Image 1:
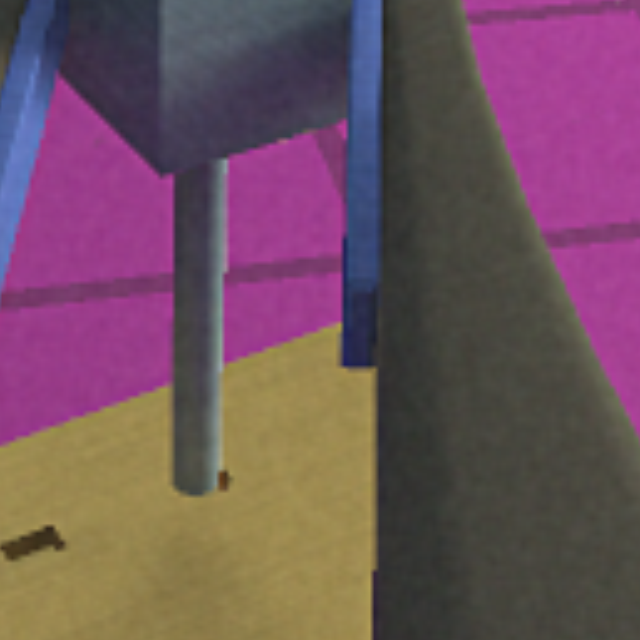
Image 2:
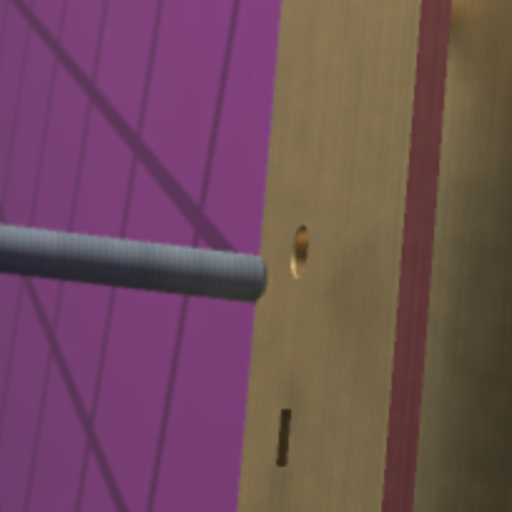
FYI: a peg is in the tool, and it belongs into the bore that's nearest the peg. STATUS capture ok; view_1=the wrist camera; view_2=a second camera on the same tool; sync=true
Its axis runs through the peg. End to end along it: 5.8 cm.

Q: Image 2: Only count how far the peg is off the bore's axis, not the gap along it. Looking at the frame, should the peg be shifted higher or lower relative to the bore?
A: Higher

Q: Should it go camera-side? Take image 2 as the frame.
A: No.
